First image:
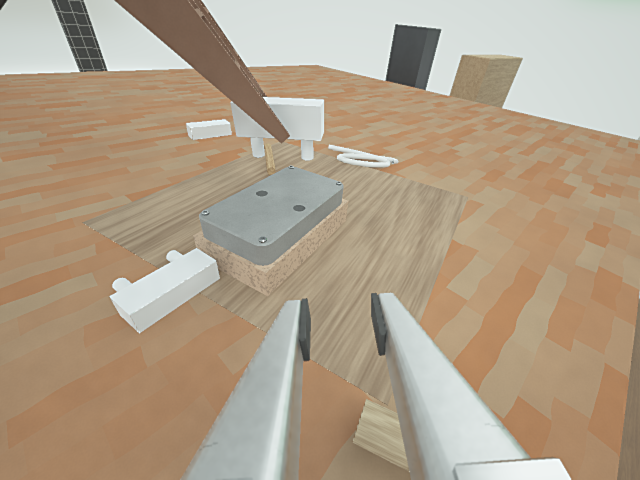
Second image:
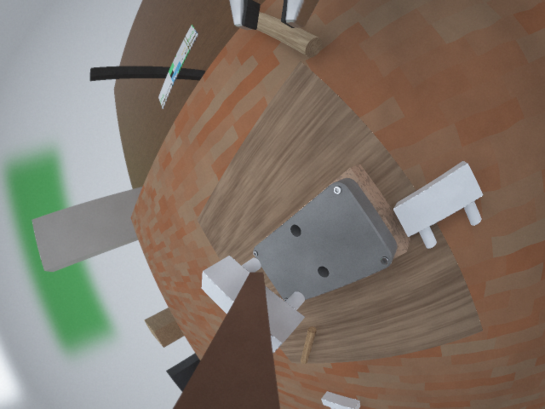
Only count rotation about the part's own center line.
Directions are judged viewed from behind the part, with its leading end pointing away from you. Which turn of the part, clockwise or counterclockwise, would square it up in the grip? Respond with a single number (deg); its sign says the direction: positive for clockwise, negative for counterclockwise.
-20.7
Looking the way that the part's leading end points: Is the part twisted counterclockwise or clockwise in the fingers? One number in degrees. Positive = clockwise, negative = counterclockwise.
20.7
